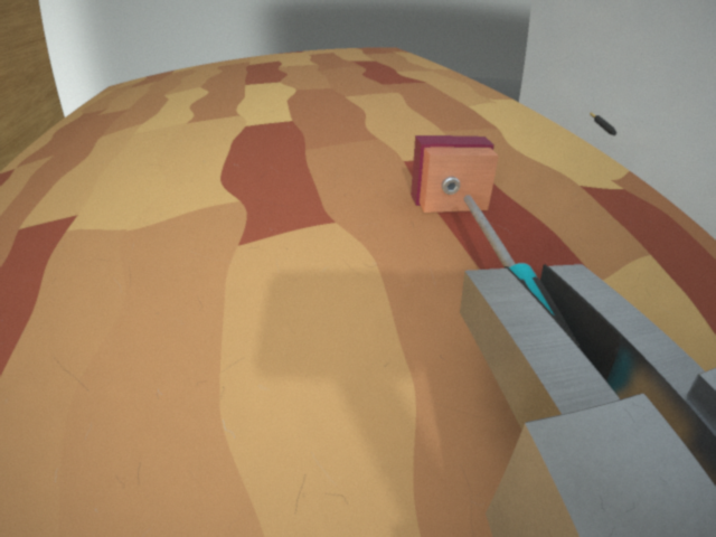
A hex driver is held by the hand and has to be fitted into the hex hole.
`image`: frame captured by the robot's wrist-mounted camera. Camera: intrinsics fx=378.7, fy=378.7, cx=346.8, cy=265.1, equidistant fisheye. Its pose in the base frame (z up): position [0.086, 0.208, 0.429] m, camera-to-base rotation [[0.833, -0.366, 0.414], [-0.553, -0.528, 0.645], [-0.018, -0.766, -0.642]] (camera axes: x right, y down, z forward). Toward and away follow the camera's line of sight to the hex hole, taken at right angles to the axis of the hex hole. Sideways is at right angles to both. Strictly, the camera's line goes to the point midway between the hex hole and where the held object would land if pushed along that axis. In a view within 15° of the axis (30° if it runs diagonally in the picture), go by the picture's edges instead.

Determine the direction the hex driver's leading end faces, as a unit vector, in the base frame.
[0.51, 0.86, -0.05]

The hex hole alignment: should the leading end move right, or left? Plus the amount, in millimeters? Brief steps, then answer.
Leading end at (467, 198), hex hole at (451, 186)
Gap along the axis ≈ 10.9 mm
Pushed straight in, it lands at (458, 186)
Its miss has a component of 6.3 px right
Scale that way ≈ 2.18 px/mm
Offset = 6.3 / 2.18 = 2.9 mm
Final answer: 2.9 mm left

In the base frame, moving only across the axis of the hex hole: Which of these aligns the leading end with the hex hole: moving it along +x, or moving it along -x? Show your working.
Move right ≈ -2.9 mm, along [0.70, -0.37, 0.61]
Move farther from the camera ≈ -1.9 mm, along [0.54, -0.29, -0.79]
x: -2.9 × 0.7 + -1.9 × 0.54 = -3.1 mm
Final answer: -x

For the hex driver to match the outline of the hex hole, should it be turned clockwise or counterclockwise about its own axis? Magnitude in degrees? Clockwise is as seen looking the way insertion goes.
Can't tell exactly from this view: somewhere between 29° clockwise and 9° counterclockwise. A closer look or another angle would help.

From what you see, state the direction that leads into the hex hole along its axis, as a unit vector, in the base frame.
[0.47, 0.88, 0.00]

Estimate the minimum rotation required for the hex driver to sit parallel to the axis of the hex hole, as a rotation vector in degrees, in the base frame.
[2, -1, 3]

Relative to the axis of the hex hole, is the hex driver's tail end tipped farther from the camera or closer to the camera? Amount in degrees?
4° closer

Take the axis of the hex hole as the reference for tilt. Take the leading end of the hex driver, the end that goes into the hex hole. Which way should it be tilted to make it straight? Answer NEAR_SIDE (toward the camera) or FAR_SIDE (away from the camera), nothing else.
NEAR_SIDE

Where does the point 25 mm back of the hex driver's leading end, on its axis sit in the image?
(487, 229)

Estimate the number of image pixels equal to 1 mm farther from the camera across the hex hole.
1.8

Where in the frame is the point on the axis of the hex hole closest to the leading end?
(459, 199)

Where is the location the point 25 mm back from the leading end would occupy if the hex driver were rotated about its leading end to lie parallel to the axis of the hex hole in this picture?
(489, 231)
